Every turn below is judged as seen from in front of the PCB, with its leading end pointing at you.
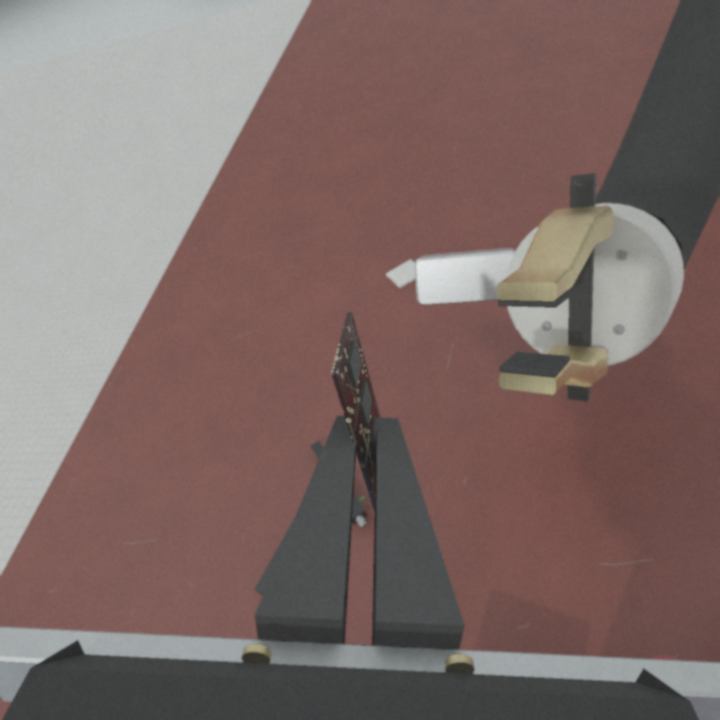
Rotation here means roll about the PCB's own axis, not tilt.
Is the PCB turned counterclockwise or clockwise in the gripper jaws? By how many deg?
14° clockwise

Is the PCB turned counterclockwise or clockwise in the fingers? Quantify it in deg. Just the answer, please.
14° clockwise
